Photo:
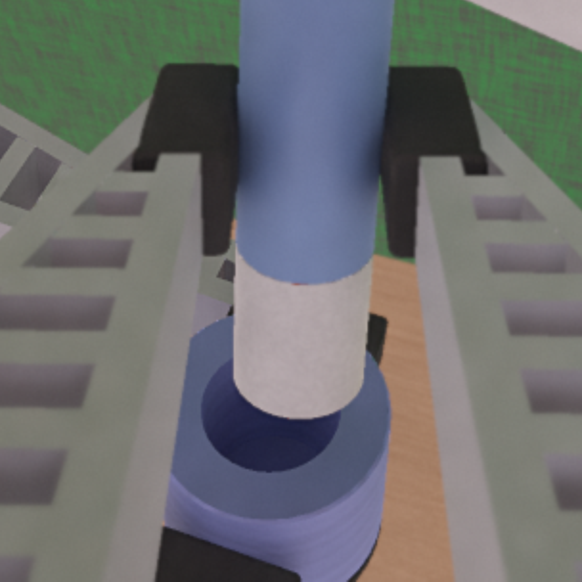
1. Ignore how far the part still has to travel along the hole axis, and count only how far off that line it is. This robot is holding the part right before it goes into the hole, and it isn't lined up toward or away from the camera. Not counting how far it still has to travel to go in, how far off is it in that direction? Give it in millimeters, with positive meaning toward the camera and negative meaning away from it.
+6.0 mm

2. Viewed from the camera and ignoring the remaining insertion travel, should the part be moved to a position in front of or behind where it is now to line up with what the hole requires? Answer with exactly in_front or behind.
behind

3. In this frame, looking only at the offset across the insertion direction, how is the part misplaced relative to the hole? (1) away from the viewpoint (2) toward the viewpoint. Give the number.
2

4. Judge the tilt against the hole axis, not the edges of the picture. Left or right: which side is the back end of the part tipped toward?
Right

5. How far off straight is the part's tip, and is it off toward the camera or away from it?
15°, toward the camera

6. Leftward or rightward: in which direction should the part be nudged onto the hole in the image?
Leftward
